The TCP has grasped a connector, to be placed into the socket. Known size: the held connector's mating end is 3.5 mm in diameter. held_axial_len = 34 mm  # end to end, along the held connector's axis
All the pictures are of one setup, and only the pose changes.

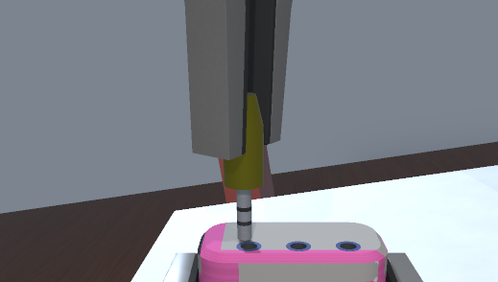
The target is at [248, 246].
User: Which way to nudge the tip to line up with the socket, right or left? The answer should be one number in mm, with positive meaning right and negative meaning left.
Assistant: +1
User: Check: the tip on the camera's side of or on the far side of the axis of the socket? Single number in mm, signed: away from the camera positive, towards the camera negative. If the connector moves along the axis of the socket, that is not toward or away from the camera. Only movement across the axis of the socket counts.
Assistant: +4
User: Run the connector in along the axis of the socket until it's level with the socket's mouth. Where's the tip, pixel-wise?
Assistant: [244, 240]
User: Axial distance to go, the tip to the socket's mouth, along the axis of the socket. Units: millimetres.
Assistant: 0 mm

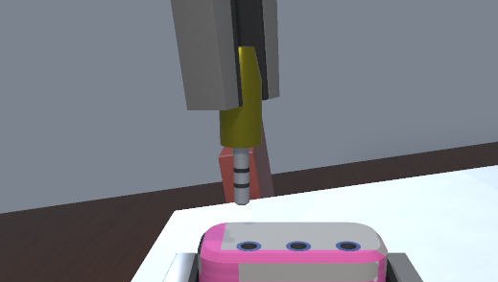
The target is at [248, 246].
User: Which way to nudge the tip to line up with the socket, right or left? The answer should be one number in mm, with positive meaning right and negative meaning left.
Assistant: +1
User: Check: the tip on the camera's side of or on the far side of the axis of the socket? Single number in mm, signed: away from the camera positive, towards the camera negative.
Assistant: +1
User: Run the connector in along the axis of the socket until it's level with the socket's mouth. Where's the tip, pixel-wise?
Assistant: [242, 244]
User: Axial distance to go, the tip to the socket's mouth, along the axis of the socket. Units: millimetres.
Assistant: 10 mm

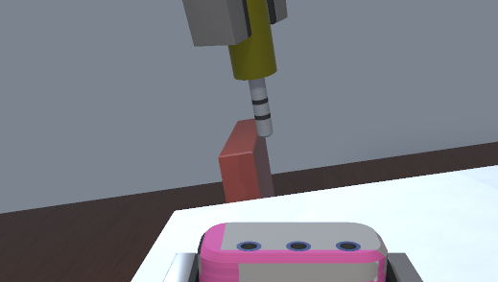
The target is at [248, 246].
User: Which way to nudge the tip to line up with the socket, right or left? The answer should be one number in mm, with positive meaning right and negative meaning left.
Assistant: -4
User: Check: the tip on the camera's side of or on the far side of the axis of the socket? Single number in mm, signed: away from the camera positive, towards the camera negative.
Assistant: +3
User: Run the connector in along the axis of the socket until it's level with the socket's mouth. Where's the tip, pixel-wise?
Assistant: [266, 241]
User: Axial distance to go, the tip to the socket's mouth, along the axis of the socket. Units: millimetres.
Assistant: 26 mm
